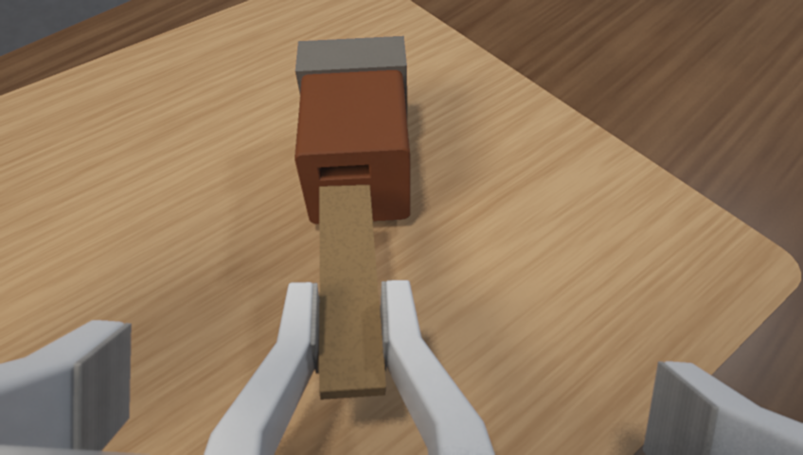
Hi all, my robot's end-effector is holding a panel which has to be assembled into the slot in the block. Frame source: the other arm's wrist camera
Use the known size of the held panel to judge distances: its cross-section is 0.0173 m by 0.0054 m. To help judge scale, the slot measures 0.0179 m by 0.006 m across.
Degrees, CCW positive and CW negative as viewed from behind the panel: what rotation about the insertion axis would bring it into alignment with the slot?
4°
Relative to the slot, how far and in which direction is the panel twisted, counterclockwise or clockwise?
It's twisted 4° clockwise.
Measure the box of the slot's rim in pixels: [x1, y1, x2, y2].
[318, 165, 369, 179]
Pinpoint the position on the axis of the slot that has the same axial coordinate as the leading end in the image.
(344, 188)
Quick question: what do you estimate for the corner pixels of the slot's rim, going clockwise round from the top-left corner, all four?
(318, 168), (368, 165), (369, 176), (320, 179)
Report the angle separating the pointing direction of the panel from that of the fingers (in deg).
4
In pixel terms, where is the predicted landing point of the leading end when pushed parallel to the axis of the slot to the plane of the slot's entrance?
(345, 174)
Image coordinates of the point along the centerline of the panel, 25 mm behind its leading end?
(347, 246)
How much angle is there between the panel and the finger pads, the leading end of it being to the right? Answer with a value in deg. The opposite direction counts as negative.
-2
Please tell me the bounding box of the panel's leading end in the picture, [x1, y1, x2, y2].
[319, 184, 369, 197]
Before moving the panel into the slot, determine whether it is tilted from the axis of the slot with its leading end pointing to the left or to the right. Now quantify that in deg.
2° left
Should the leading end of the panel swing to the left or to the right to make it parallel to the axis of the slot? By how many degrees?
2° right
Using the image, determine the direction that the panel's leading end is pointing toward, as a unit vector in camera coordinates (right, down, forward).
[-0.09, -0.74, 0.66]
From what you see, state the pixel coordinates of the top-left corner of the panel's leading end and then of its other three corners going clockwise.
(319, 186), (369, 184), (369, 195), (320, 197)
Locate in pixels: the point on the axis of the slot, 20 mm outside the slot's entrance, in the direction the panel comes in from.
(344, 216)
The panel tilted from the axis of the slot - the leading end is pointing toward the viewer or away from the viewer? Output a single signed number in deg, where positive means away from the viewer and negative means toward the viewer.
3
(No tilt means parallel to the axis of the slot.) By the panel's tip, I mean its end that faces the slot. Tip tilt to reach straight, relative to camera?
3° toward the camera.
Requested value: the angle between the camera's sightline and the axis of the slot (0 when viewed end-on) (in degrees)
47
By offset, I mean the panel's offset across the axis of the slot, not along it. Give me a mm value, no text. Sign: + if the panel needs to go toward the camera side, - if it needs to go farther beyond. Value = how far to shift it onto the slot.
1.1
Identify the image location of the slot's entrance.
(344, 172)
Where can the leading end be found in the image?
(344, 190)
